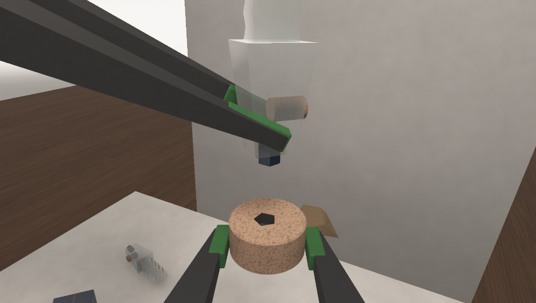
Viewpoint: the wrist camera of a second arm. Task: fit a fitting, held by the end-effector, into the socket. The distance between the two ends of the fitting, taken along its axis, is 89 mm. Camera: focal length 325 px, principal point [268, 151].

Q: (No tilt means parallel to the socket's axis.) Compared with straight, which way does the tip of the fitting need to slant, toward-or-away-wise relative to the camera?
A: Away from the camera
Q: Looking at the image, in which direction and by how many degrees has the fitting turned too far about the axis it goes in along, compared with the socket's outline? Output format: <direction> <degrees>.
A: counterclockwise 22.5
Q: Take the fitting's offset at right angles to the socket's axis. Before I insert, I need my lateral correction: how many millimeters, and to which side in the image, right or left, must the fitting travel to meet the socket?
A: 1.2 mm, left
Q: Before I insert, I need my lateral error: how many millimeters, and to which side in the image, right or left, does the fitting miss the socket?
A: 1.2 mm, right
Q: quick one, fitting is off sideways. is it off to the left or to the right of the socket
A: to the right
